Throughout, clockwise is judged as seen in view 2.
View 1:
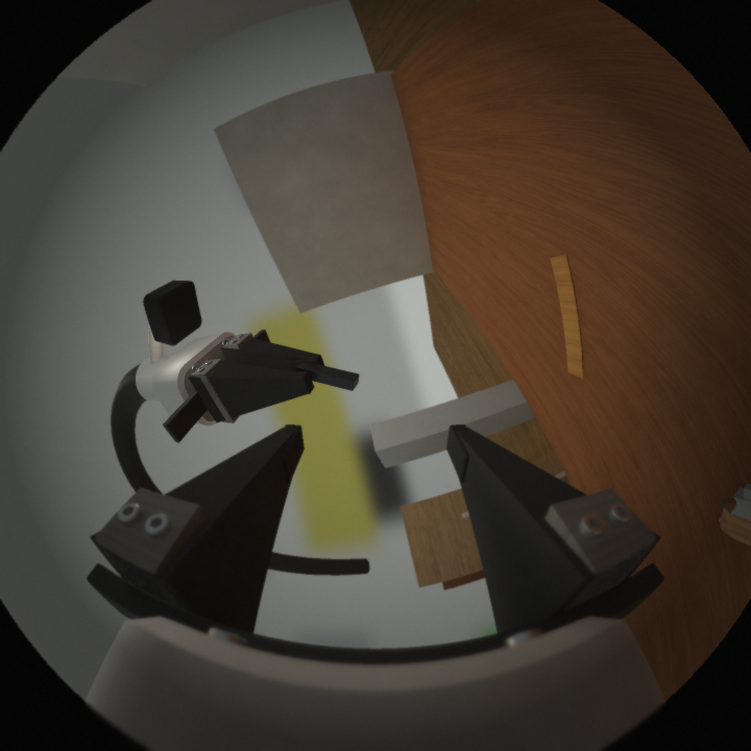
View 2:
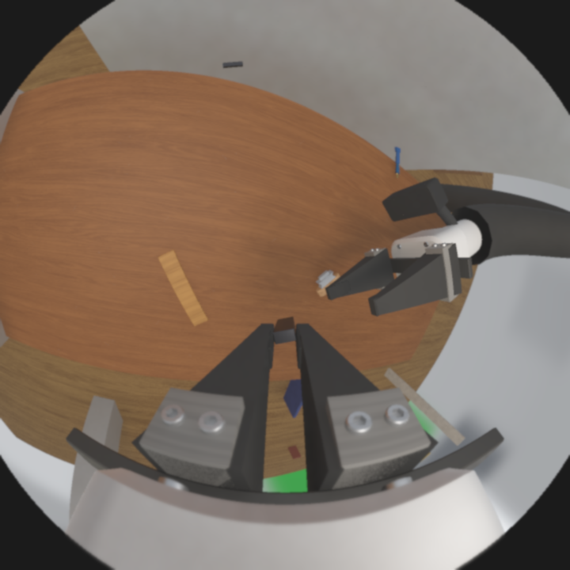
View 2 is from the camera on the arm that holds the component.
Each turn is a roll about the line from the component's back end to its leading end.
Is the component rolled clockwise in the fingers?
no
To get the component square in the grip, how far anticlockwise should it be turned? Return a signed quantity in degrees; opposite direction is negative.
-11.9
